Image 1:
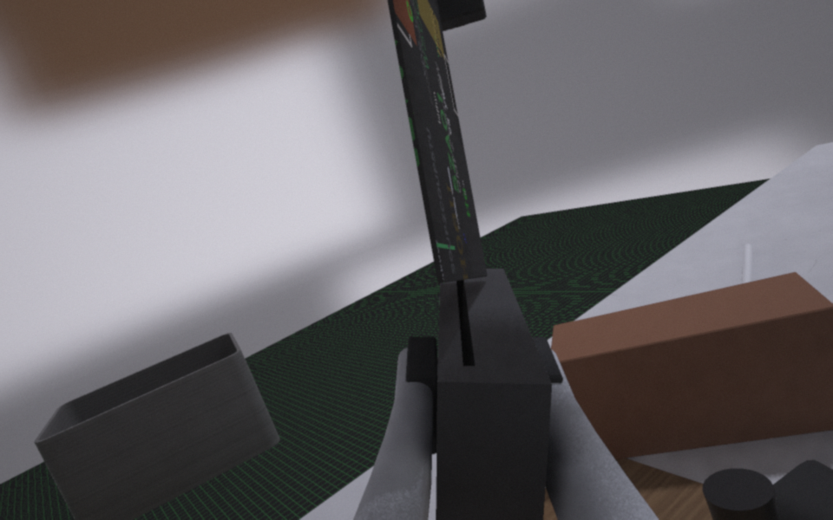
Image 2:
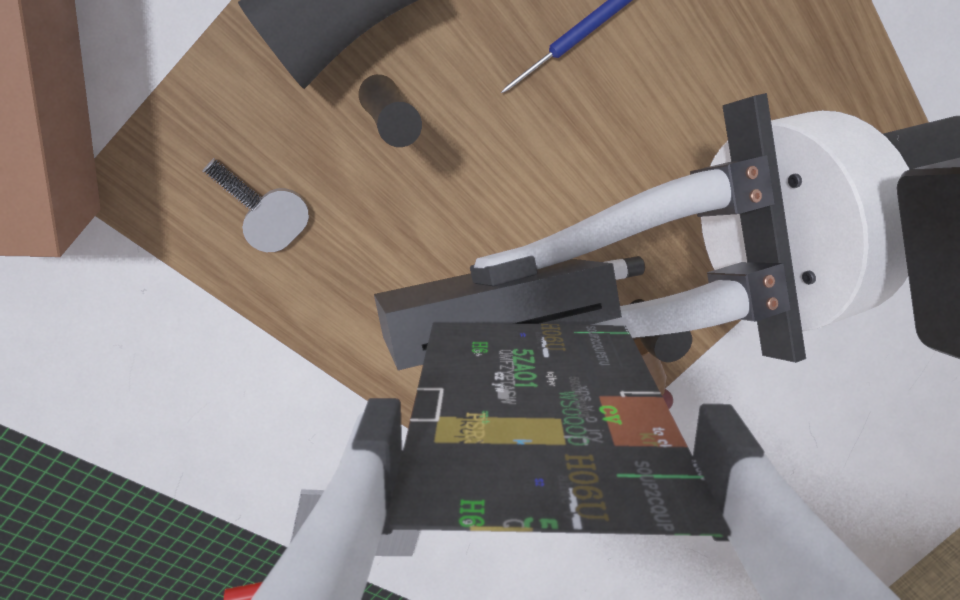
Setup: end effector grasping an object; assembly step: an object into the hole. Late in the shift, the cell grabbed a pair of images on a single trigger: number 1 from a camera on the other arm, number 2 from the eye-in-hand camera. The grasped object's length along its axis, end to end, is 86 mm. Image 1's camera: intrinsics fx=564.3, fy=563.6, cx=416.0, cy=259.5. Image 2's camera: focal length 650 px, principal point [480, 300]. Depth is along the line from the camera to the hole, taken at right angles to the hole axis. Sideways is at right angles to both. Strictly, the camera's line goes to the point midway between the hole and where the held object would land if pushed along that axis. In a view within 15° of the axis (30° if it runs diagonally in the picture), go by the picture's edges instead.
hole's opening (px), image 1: [463, 310]
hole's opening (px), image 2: [514, 326]
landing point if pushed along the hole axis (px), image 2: [521, 321]
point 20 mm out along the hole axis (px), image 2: [534, 336]
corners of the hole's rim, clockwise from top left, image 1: [455, 276], [463, 276], [475, 365], [462, 364]
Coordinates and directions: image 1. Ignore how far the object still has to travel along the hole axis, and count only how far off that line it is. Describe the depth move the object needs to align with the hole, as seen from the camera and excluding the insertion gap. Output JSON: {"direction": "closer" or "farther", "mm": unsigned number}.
{"direction": "farther", "mm": 2.4}
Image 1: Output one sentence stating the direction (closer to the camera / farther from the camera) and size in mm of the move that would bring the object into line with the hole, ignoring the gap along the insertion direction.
Move it 2.4 mm farther from the camera.
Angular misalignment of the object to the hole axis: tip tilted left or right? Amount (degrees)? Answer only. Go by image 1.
12 degrees right
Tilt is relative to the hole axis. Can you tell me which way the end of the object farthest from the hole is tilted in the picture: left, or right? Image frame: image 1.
Left
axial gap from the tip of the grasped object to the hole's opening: 0.0073 m
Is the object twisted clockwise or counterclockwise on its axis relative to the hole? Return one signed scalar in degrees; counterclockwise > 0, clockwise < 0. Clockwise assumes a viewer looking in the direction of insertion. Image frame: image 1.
-10
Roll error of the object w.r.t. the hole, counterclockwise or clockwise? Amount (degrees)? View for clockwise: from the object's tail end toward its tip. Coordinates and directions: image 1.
10 degrees clockwise
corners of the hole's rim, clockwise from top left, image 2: [423, 344], [599, 303], [600, 309], [424, 350]
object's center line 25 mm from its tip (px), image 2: [534, 363]
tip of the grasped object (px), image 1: [468, 279]
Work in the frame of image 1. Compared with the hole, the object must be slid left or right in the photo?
Left
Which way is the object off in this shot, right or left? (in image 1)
It's off to the right.
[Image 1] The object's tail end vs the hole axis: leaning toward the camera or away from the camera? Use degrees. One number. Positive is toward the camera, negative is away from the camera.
-15
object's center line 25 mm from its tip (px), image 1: [446, 155]
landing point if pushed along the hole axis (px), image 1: [467, 314]
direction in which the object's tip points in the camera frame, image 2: [0.02, -0.34, 0.94]
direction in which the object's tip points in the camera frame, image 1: [0.17, 0.98, -0.05]
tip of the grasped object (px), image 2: [529, 325]
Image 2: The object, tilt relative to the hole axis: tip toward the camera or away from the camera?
away
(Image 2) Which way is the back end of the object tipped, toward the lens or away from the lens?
Toward the lens
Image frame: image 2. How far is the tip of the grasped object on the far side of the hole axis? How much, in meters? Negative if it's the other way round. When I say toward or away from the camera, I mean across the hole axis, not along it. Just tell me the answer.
0.0014
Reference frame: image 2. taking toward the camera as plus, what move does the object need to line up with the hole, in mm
+1.4 mm
